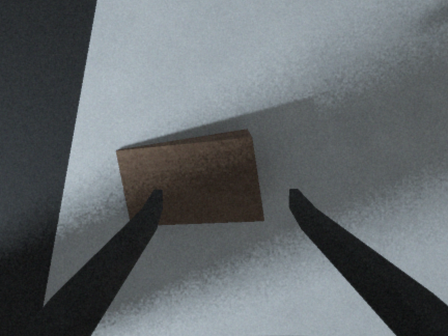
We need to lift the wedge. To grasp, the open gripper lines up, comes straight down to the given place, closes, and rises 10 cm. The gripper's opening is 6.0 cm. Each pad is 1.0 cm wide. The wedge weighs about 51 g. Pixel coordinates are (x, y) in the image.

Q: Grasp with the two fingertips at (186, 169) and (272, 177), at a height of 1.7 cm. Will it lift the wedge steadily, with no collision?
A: No.
